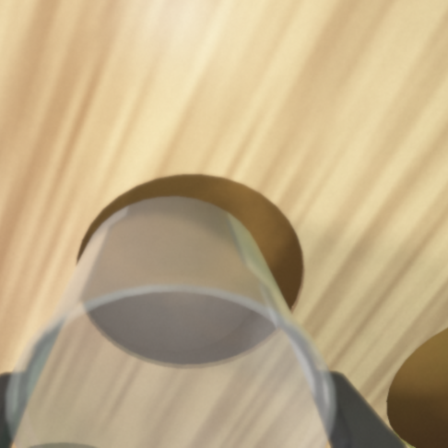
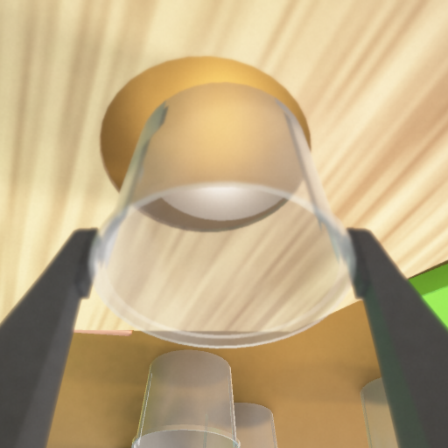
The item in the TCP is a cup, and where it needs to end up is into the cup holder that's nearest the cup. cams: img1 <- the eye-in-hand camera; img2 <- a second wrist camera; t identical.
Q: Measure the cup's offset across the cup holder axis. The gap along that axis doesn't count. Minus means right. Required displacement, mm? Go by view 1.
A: -4 mm

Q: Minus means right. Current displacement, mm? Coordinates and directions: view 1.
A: 4 mm
